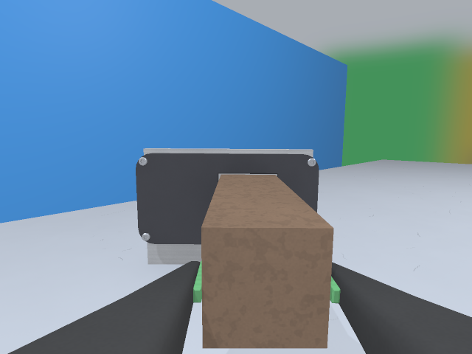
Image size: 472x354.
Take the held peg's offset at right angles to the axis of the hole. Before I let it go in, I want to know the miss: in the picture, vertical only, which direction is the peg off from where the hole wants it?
Up
